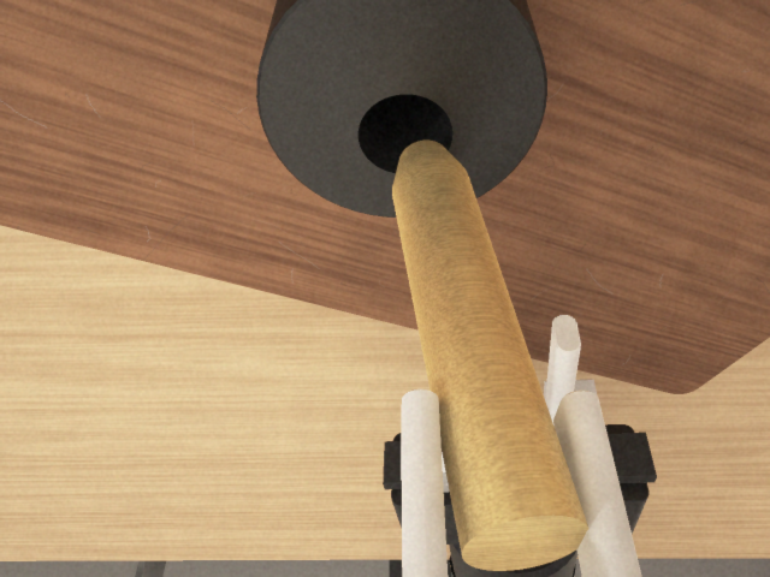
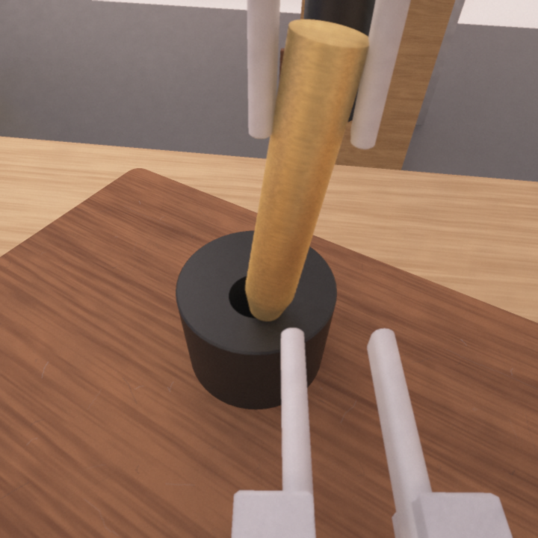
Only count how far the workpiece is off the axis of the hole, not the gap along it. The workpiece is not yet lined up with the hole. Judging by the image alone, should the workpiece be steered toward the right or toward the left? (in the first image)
Toward the left

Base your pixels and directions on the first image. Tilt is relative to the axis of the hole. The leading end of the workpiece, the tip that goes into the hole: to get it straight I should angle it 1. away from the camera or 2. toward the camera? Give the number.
2

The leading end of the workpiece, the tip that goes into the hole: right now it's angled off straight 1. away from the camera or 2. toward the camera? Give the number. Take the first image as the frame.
1

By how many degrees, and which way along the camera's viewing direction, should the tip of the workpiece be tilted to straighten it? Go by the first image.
3° toward the camera

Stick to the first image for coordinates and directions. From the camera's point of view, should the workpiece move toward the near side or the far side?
Toward the near side.

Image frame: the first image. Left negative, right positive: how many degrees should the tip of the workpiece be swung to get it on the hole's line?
7°

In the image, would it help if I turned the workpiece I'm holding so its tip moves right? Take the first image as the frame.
Yes
